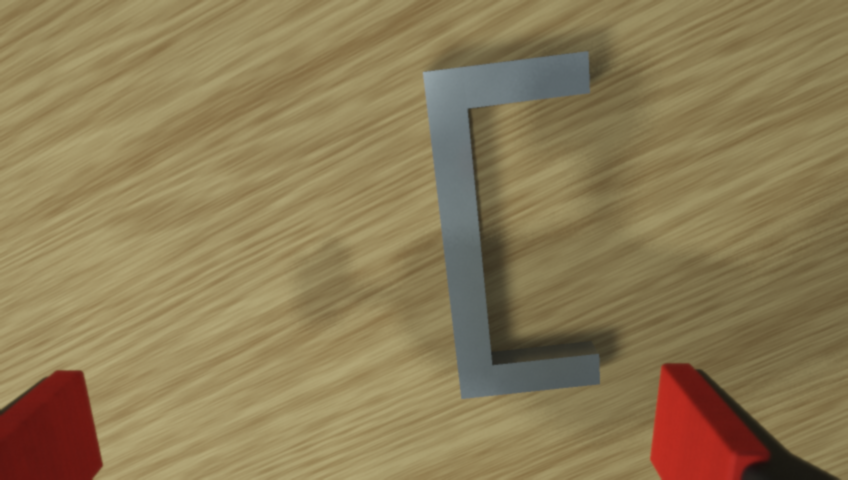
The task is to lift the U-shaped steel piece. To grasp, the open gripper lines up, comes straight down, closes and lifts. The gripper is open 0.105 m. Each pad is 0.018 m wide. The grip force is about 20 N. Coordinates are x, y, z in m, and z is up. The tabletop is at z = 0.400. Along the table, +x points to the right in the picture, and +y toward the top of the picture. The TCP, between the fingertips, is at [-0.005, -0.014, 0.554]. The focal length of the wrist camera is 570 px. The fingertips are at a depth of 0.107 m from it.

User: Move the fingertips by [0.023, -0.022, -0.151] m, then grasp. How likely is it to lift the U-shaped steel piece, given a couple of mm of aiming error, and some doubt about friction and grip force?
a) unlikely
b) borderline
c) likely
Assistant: c

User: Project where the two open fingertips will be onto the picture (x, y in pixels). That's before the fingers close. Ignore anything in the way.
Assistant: [338, 262] and [571, 260]

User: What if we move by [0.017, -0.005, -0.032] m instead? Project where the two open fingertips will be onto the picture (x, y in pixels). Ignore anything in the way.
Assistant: [241, 356] and [670, 351]
